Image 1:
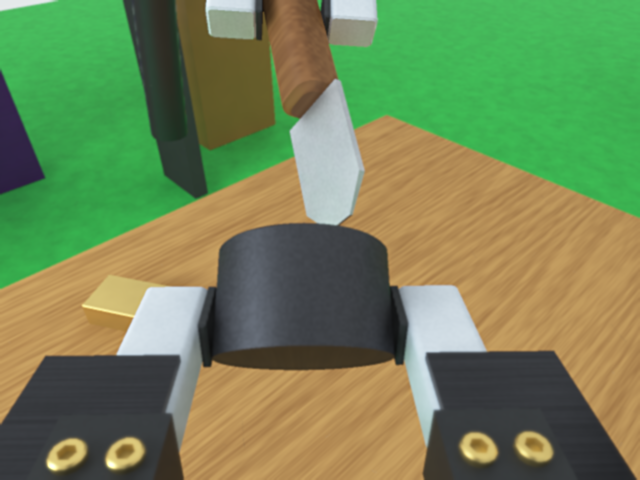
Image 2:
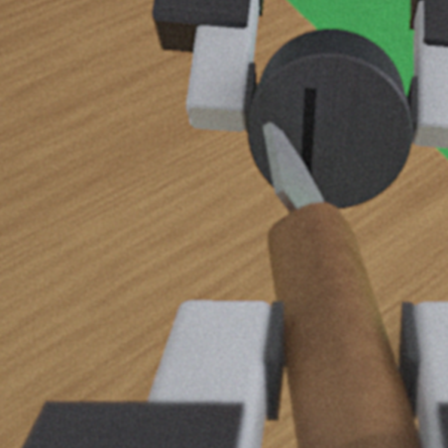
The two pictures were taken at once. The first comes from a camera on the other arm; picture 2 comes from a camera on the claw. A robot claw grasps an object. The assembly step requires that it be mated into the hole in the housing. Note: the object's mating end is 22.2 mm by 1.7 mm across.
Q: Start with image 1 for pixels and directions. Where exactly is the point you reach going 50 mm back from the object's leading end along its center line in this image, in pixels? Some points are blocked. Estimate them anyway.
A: [304, 68]

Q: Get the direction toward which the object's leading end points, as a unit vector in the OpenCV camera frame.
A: [0.18, 0.89, -0.42]

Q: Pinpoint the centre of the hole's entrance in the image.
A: [325, 254]

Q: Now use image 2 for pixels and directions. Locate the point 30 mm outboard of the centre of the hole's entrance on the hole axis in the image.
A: [301, 190]

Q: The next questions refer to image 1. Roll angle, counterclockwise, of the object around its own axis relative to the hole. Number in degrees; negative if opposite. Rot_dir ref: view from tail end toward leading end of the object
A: 34

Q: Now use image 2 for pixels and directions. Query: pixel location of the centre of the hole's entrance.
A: [307, 135]

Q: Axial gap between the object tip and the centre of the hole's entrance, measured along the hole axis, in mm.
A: 8 mm

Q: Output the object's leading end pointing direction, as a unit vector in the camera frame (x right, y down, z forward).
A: [-0.20, -0.55, 0.81]

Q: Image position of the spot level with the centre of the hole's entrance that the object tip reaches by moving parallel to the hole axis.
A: [292, 134]

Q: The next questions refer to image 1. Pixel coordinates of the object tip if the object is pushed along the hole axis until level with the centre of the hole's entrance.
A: [341, 254]

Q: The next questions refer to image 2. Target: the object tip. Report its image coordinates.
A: [290, 146]

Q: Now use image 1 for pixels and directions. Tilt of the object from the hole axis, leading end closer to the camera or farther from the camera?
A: Closer

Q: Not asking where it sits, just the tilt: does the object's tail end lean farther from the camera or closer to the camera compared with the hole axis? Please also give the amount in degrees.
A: Farther, 4°

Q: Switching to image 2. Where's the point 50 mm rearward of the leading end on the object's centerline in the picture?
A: [321, 280]

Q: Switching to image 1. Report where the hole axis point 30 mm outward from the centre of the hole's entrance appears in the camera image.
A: [323, 143]

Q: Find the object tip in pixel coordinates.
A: [340, 223]

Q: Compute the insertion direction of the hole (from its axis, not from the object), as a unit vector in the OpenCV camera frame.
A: [0.01, 0.93, -0.36]

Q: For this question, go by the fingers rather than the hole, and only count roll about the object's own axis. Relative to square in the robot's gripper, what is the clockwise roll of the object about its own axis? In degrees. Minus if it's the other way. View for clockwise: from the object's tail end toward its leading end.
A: -29

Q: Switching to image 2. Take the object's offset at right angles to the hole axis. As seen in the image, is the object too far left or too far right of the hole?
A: Too far left

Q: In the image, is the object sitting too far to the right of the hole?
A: No
